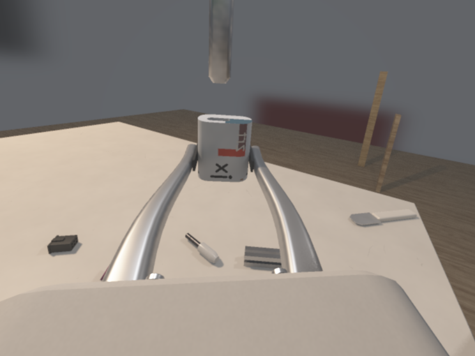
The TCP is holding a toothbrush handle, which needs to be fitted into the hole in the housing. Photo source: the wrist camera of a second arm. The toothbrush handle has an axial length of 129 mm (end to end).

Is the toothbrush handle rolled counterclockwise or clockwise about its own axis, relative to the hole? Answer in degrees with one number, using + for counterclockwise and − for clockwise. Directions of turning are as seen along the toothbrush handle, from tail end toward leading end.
0
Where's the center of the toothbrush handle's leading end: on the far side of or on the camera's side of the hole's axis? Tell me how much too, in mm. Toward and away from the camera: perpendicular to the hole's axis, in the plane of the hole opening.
Unclear from this view: somewhere between 9.0 mm to the camera's side and 3.0 mm to the far side. I'd look again from closer, or from another side.
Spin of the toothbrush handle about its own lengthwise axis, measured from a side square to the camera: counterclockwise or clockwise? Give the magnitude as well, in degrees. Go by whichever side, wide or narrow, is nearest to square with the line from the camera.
clockwise, 5°
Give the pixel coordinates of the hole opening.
(218, 119)
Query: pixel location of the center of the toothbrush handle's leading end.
(219, 83)
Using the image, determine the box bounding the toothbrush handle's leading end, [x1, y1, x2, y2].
[212, 82, 225, 83]
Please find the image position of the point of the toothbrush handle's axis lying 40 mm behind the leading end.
(221, 12)
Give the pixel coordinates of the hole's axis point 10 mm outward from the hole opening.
(218, 104)
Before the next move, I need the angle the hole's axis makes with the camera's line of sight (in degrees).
75°
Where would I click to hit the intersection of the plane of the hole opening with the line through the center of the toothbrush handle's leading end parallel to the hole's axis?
(218, 119)
